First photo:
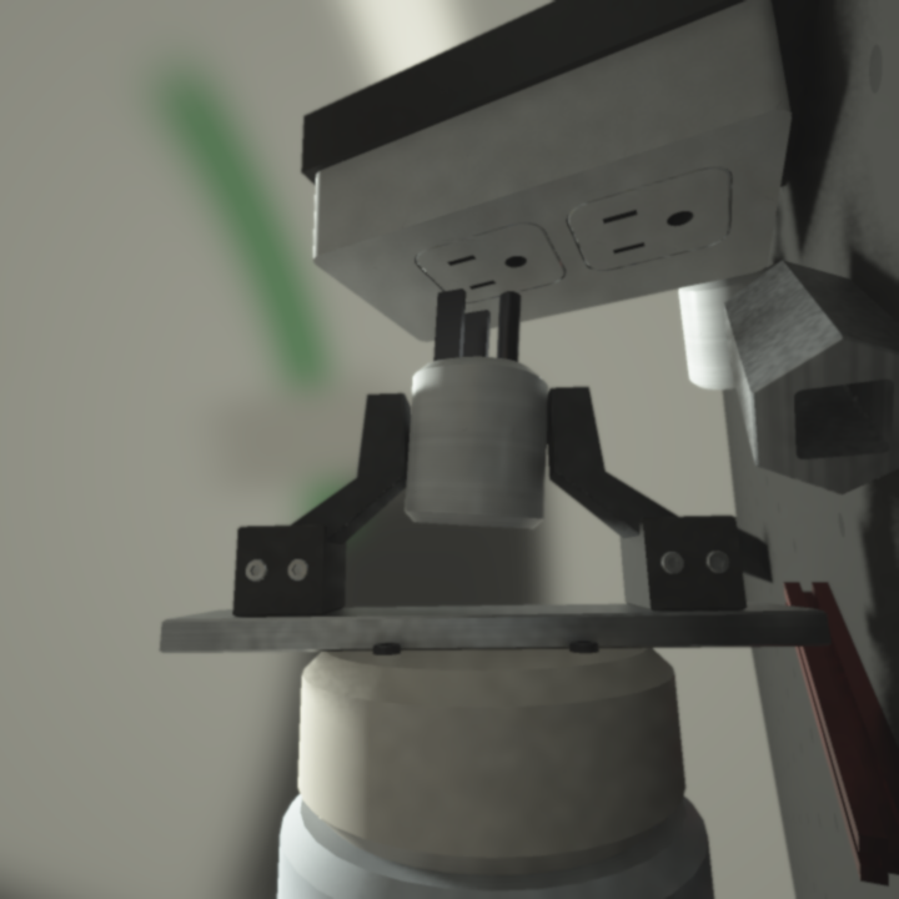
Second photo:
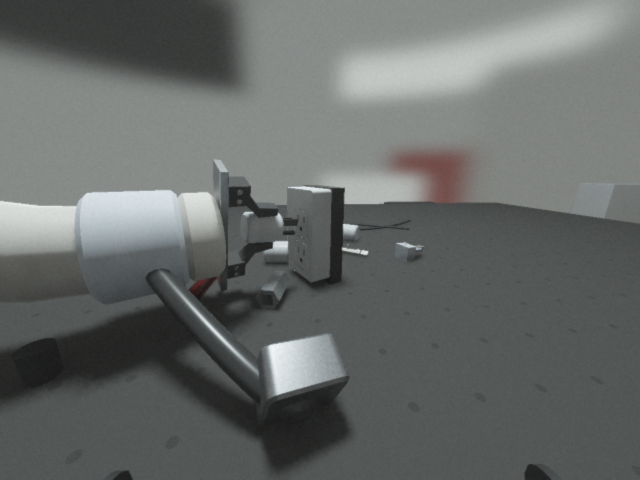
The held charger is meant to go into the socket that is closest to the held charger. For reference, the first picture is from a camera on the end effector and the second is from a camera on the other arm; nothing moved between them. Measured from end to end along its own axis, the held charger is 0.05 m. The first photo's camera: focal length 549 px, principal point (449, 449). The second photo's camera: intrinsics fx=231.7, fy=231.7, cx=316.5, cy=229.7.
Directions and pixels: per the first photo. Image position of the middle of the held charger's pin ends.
(485, 298)
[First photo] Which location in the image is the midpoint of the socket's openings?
(492, 268)
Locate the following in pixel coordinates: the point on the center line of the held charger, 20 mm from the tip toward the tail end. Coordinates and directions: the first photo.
(481, 386)
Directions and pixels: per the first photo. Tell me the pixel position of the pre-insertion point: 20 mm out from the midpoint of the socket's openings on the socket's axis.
(495, 347)
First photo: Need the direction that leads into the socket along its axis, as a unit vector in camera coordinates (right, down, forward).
[-0.02, -0.98, 0.21]
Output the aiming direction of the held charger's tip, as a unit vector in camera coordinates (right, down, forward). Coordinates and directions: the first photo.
[0.06, -0.99, 0.13]
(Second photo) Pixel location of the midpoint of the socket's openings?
(300, 223)
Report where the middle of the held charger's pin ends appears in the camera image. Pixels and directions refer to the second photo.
(294, 226)
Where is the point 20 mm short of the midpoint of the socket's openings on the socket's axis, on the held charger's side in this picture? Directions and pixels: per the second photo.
(283, 225)
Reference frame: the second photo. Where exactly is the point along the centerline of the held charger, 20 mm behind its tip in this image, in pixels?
(275, 226)
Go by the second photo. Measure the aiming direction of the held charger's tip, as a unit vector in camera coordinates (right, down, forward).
[0.85, -0.02, 0.52]
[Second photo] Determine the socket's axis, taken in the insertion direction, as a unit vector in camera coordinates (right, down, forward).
[0.84, -0.13, 0.53]
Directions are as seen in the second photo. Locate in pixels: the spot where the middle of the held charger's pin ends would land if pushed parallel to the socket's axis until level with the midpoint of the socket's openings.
(304, 225)
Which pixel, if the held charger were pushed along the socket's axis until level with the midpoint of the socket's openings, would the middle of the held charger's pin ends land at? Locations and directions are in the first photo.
(484, 253)
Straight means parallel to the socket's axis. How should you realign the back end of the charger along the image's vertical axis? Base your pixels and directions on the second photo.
Tilt it down
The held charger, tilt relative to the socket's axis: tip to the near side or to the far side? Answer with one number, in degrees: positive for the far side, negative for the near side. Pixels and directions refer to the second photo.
-1
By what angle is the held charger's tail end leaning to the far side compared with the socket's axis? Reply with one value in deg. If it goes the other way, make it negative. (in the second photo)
1
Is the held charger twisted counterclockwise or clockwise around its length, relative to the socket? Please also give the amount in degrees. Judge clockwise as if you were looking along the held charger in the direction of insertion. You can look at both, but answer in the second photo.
3° counterclockwise
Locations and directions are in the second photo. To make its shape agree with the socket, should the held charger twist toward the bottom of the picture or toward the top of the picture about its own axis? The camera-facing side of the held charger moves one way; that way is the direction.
Down
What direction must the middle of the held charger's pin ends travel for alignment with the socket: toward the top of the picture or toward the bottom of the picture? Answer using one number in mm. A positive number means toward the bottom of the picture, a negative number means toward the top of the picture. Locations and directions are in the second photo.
-2.4
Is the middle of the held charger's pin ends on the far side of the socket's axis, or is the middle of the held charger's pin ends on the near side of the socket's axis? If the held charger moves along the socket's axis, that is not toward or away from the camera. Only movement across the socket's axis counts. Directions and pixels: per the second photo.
Near side
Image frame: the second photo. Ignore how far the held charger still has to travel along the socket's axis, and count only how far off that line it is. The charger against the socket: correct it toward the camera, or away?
away
